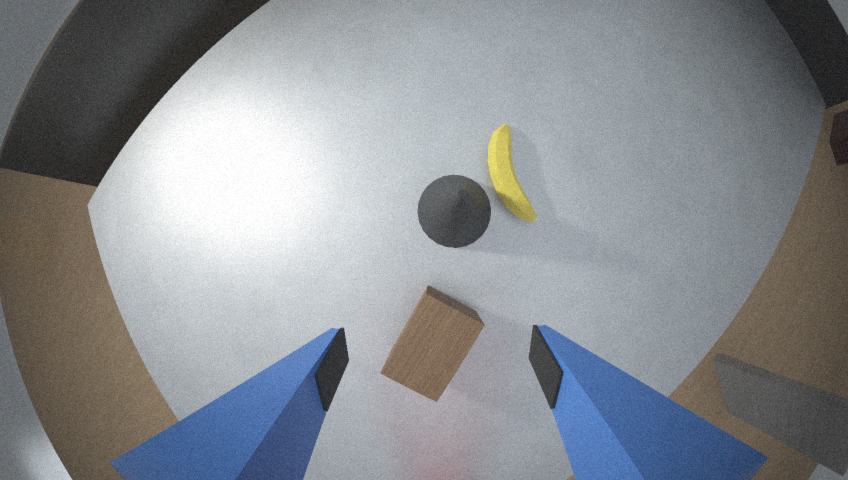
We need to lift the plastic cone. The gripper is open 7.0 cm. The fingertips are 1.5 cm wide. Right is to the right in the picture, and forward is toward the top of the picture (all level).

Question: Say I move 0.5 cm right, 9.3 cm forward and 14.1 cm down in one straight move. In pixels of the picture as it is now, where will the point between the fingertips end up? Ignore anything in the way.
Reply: (444, 179)

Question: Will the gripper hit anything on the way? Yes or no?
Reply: No
